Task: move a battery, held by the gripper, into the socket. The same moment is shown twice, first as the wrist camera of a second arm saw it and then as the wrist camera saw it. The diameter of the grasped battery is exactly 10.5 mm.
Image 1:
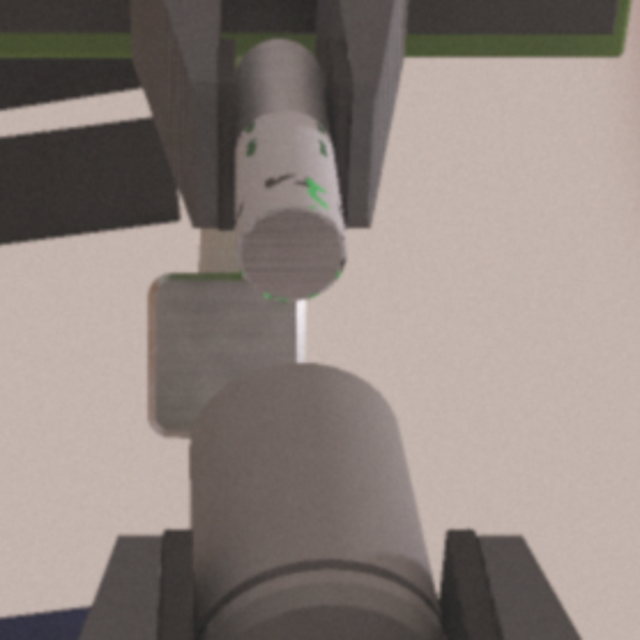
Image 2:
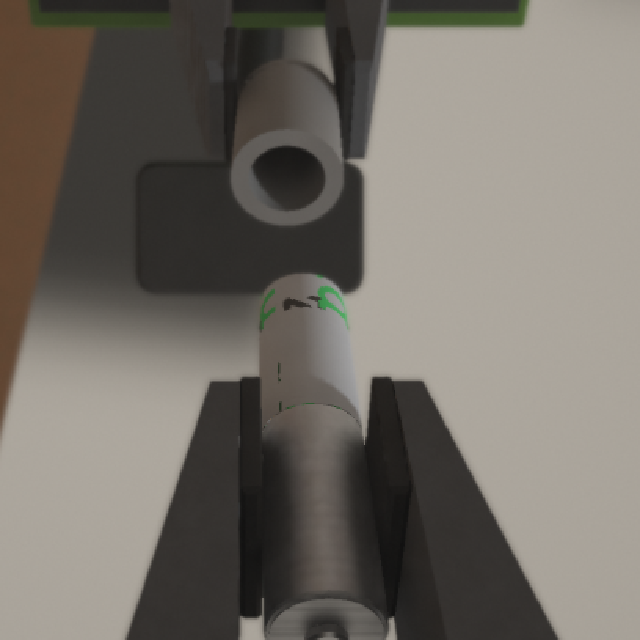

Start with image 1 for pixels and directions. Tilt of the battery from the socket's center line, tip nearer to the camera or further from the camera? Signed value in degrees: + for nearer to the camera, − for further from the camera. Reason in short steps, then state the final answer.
Tip at [291, 256]
30 mm back along its center line: [281, 126]
If it were straight, that would be at [271, 119]
The difference has a component of 8.6 px further from the camera
At about 8.06 px/mm, that's 8.6 / 8.06 = 1.1 mm
Its rear end leans asin(1.1 / 30) = 2° that way, so its tip points nearer to the camera
Final answer: 2
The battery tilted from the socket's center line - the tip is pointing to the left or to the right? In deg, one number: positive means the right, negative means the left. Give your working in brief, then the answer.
Tip at [291, 256]
30 mm back along its center line: [281, 126]
If it were straight, that would be at [271, 119]
The difference has a component of 9.0 px to the right
At about 8.89 px/mm, that's 9.0 / 8.89 = 1.0 mm
Its rear end leans asin(1.0 / 30) = 2° that way, so its tip points to the left
Final answer: -2
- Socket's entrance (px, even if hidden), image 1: [294, 449]
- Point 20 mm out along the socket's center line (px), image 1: [277, 308]
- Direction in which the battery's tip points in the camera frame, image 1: [-0.01, 0.51, -0.86]
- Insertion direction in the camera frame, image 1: [0.03, 0.53, -0.85]
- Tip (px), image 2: [301, 306]
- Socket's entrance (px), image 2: [286, 179]
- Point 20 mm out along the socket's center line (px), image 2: [286, 261]
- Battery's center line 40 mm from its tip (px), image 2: [323, 592]
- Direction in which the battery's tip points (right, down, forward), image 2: [0.00, -0.55, 0.84]
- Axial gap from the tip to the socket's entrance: 28.8 mm
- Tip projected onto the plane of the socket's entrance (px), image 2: [300, 179]
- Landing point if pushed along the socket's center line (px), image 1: [320, 448]
